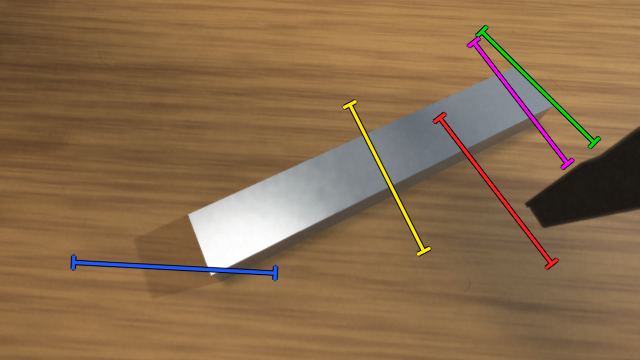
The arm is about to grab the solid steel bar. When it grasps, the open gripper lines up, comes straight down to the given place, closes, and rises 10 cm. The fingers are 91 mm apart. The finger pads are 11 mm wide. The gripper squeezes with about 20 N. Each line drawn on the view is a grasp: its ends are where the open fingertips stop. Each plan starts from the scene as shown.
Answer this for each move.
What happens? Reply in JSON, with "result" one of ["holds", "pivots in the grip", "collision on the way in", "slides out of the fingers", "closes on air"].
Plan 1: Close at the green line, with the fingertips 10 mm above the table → {"result": "closes on air"}
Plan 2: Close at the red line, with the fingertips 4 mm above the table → {"result": "collision on the way in"}
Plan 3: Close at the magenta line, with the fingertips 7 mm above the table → {"result": "pivots in the grip"}
